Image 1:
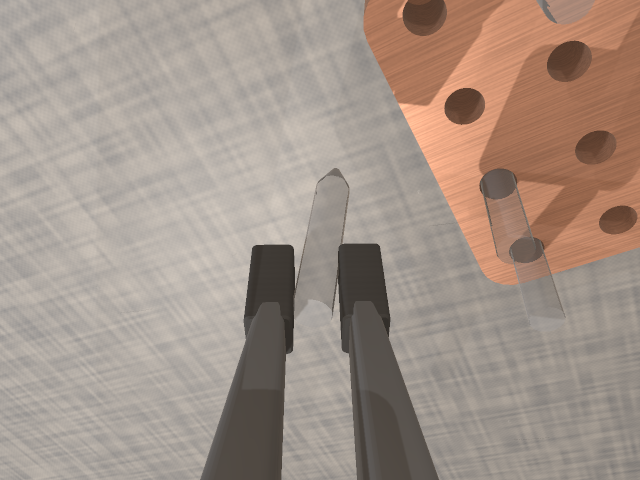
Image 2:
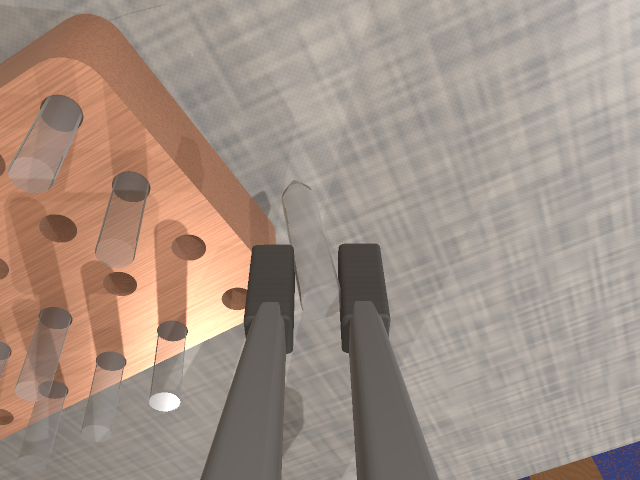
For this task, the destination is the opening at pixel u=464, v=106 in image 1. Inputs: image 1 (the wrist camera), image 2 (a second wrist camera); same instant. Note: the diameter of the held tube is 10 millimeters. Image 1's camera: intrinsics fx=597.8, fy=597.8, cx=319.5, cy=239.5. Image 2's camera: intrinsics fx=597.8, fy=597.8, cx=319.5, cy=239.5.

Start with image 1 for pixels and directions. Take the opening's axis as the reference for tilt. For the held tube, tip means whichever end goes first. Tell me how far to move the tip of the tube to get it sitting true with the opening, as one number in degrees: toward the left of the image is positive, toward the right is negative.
3°
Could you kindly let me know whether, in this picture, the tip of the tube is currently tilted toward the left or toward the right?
The tip is tilted toward the right.
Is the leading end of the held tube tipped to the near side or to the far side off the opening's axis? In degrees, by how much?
4° to the near side
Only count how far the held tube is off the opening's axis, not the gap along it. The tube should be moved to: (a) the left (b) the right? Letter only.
b
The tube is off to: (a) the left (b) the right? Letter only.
a
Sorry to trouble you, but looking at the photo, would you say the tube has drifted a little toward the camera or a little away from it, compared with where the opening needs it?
away
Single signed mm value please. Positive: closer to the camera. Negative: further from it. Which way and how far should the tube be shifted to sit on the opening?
18.7
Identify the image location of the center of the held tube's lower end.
(335, 171)
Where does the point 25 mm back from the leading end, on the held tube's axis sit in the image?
(326, 224)
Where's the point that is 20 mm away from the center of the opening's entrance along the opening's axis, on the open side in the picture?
(472, 142)
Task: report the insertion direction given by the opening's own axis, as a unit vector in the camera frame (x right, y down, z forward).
[0.08, -0.62, 0.78]
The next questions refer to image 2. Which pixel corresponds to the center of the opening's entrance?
(188, 247)
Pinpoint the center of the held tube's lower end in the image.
(294, 183)
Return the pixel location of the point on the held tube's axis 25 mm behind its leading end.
(304, 227)
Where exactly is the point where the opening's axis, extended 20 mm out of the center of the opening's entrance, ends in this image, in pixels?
(184, 289)
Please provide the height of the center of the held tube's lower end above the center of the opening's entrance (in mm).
0.3
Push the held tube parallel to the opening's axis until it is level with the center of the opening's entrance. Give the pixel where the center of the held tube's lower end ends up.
(294, 183)
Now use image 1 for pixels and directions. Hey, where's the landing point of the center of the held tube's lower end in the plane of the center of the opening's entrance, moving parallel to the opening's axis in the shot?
(335, 170)
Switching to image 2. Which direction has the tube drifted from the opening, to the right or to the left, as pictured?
It has drifted to the right.
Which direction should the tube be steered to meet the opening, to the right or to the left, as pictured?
It should be steered to the left.
